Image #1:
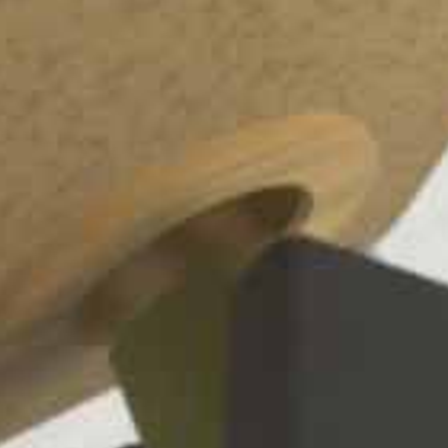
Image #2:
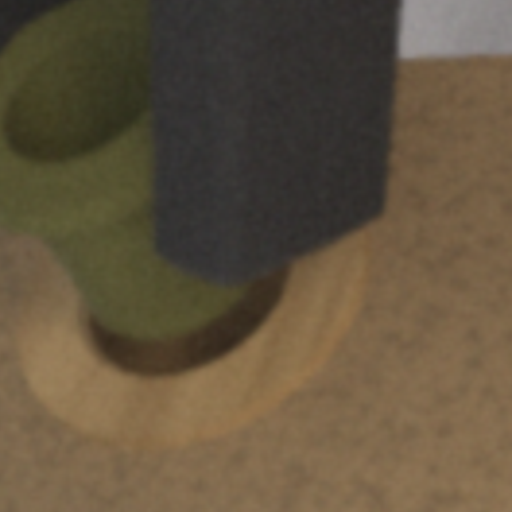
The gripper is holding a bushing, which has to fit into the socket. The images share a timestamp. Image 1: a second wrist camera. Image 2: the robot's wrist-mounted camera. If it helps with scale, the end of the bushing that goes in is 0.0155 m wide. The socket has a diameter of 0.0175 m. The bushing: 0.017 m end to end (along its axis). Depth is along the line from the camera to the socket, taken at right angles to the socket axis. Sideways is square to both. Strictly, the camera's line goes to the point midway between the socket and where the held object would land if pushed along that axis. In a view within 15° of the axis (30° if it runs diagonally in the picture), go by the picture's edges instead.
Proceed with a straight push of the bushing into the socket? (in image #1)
Yes. It's lined up and straight, so push it straight in.
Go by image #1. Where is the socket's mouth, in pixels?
[196, 266]
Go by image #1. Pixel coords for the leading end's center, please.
[216, 301]
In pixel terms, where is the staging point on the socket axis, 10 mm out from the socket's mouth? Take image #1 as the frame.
[263, 412]
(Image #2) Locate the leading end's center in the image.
[175, 259]
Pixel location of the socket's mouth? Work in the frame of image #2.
[183, 281]
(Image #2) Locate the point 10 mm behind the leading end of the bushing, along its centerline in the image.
[123, 169]
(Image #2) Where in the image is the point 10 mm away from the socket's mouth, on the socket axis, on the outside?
[132, 195]
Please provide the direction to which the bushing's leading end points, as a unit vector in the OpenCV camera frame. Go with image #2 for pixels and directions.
[0.37, 0.46, 0.81]
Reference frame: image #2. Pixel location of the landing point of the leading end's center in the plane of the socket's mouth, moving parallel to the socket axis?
[188, 282]
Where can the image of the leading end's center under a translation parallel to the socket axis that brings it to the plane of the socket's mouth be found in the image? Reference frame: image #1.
[198, 263]
